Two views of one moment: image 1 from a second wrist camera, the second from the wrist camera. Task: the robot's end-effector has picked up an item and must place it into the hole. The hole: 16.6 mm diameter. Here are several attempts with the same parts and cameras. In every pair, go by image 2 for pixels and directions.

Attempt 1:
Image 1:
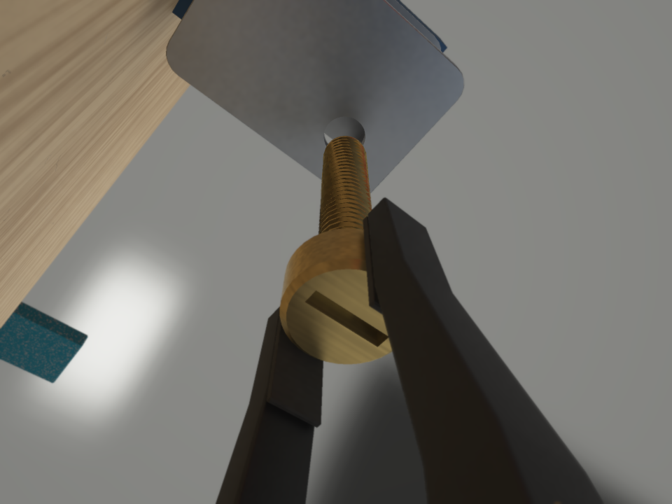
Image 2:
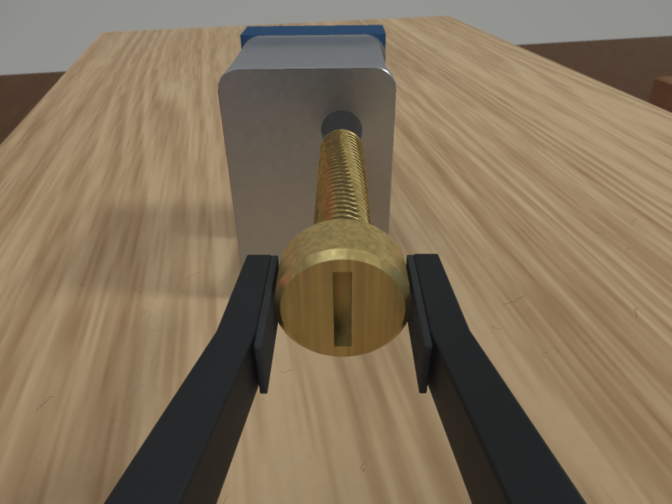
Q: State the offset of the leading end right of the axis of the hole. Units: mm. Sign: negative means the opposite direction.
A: 0
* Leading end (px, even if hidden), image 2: [341, 149]
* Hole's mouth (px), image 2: [341, 131]
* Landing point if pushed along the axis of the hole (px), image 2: [341, 131]
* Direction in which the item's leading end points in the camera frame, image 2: [0.01, -0.54, 0.84]

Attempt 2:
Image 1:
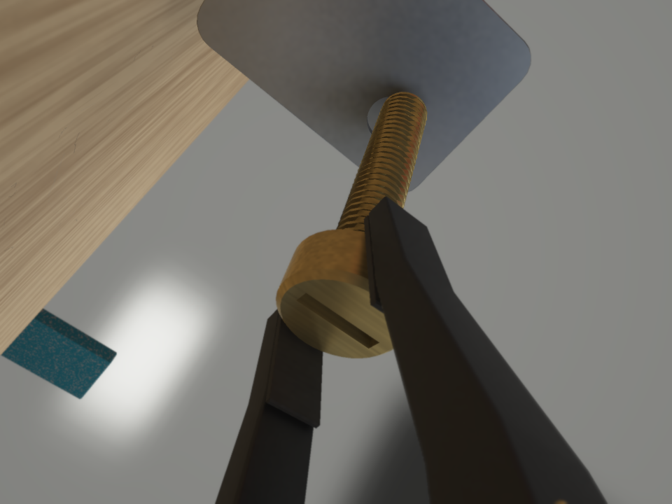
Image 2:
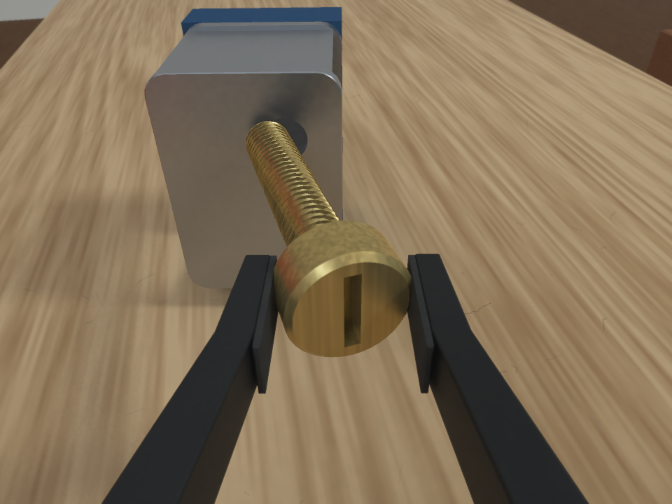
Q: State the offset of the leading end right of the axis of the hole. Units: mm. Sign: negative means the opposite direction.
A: -6
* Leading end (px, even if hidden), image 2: [267, 141]
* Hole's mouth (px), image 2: [284, 139]
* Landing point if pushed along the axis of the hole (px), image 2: [268, 137]
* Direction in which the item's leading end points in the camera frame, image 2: [-0.30, -0.57, 0.77]

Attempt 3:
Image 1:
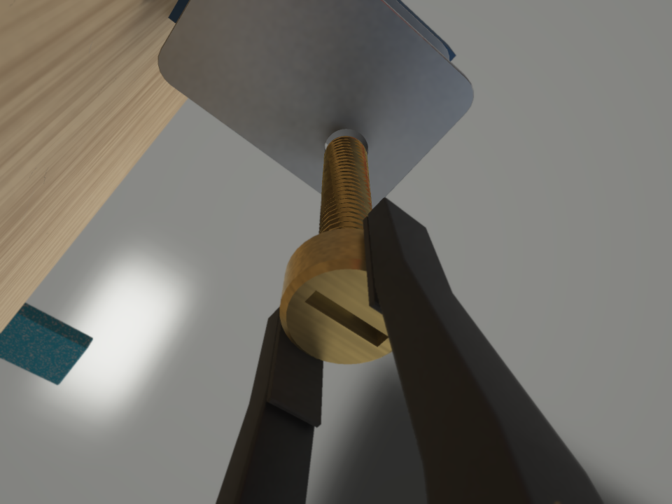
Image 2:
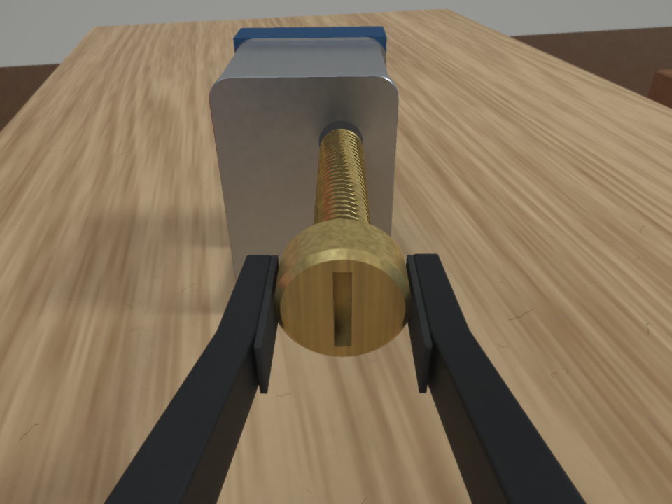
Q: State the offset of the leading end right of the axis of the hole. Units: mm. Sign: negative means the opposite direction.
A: 0
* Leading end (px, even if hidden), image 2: [341, 148]
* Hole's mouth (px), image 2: [340, 142]
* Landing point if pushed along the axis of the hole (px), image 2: [341, 143]
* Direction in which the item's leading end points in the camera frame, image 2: [0.01, -0.55, 0.84]
